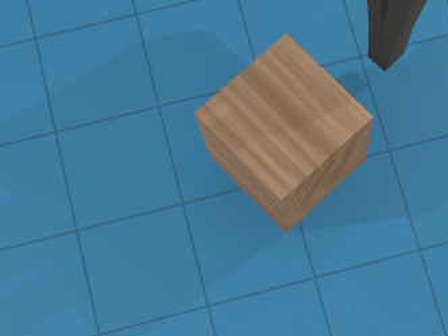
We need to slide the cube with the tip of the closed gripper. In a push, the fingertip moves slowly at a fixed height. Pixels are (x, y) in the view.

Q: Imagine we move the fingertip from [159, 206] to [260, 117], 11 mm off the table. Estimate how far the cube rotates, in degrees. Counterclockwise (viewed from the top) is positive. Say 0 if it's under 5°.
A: -34
